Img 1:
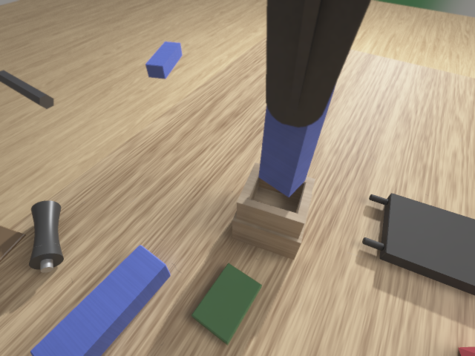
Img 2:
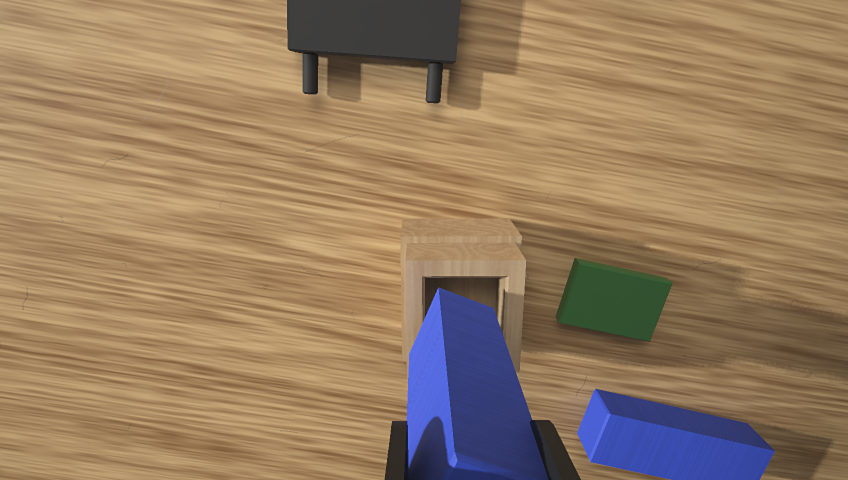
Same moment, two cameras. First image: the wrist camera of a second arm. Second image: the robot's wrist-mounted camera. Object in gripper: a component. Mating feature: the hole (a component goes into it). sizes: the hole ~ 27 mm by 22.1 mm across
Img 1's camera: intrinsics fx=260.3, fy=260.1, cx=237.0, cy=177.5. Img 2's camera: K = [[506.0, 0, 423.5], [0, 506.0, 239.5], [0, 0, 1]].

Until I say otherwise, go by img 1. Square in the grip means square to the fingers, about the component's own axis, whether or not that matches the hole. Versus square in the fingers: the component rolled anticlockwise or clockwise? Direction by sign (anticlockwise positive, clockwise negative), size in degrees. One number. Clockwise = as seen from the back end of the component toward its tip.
-22

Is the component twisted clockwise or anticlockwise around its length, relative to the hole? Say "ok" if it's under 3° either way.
Clockwise

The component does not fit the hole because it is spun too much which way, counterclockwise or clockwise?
clockwise

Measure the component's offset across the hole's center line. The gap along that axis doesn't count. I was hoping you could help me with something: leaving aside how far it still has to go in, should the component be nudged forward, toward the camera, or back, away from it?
forward

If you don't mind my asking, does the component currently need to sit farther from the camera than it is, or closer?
closer
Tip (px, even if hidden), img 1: (281, 179)
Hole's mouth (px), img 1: (277, 190)
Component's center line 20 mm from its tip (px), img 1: (287, 154)
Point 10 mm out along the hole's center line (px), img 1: (279, 178)
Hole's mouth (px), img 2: (464, 324)
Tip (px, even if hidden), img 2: (450, 330)
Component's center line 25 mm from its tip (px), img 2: (457, 380)
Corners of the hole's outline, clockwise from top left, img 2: (424, 278), (506, 278), (501, 366), (424, 367)
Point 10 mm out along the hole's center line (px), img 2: (467, 340)
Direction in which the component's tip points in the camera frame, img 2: [-0.01, -0.28, 0.96]
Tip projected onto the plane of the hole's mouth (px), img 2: (449, 322)
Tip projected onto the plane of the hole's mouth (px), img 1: (280, 185)

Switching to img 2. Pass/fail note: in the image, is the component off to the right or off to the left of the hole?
Off to the left

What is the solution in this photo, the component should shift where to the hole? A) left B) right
B

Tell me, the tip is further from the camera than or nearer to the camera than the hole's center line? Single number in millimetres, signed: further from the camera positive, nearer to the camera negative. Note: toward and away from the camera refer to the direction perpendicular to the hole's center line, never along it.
-1.3

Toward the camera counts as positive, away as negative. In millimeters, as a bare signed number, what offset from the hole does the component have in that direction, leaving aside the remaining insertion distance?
1.3
